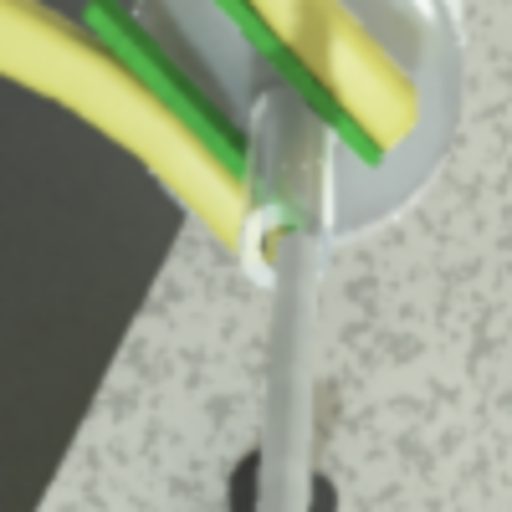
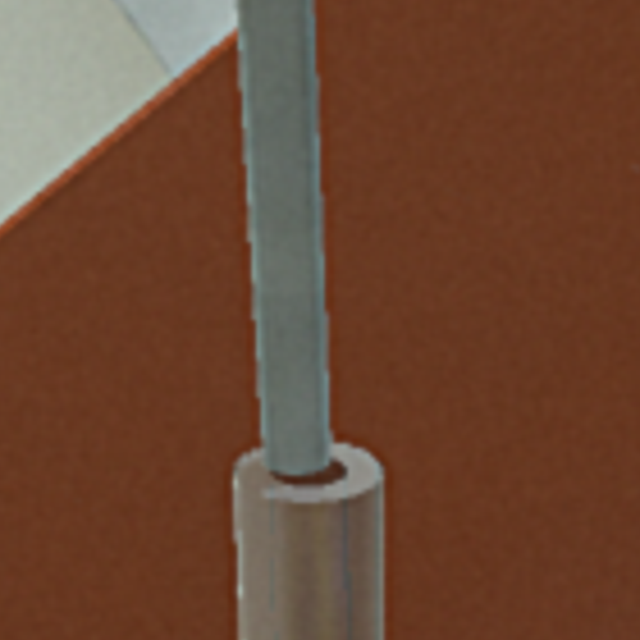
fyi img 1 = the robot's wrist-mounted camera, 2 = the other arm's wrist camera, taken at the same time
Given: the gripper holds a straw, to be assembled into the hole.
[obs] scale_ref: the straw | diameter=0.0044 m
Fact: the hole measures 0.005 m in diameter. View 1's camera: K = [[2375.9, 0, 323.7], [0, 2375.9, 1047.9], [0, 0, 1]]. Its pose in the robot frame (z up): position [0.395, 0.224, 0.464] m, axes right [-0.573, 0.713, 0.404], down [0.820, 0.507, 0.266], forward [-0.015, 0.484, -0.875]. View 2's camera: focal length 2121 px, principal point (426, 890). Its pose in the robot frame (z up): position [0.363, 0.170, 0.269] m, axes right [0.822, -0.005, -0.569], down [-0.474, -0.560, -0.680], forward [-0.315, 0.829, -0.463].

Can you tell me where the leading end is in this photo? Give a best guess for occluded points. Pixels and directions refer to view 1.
(297, 251)
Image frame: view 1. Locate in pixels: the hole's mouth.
(284, 248)
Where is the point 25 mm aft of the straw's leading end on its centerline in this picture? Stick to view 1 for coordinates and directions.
(291, 360)
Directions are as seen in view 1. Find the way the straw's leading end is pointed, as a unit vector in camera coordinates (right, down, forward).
[0.01, -0.66, 0.75]
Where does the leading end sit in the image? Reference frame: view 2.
(297, 459)
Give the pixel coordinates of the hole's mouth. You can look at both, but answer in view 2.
(308, 470)
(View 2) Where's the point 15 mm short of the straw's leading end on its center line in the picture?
(285, 228)
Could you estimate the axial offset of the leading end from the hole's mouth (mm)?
0.2
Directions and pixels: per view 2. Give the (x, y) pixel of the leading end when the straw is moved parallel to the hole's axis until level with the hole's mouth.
(297, 463)
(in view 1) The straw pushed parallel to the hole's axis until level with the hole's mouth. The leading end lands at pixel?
(297, 251)
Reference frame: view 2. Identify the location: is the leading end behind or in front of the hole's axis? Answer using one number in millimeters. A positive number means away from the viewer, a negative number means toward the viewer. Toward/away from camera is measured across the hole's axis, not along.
1.2
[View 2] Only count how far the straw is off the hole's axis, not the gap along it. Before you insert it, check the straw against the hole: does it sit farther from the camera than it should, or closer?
Farther
